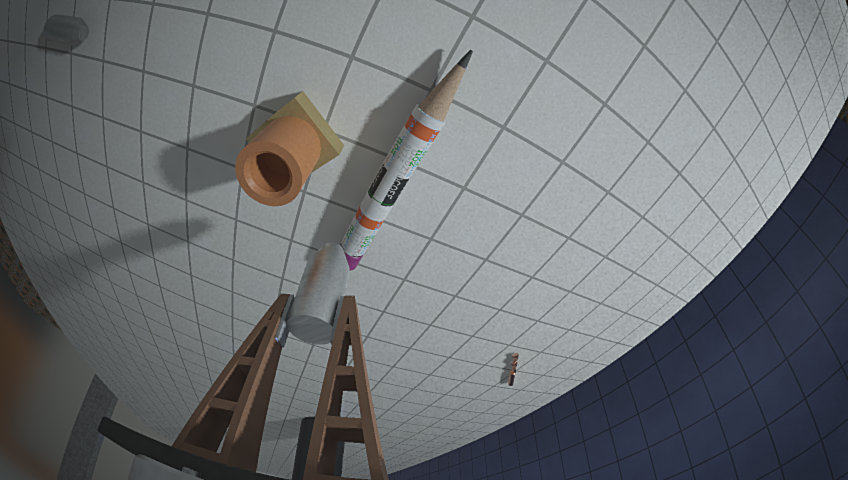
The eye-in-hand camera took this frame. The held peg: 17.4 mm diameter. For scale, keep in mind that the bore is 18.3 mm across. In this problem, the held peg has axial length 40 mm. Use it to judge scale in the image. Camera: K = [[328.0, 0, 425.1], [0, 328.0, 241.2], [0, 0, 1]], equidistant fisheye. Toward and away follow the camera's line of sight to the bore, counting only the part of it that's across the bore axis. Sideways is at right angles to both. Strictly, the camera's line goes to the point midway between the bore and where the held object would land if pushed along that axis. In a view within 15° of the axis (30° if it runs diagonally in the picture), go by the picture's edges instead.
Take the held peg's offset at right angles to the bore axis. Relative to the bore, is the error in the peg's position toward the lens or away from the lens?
Away from the lens
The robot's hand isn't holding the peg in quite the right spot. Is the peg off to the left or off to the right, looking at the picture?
It's off to the right.
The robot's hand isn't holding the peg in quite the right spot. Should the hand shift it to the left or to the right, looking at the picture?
It should shift it to the left.
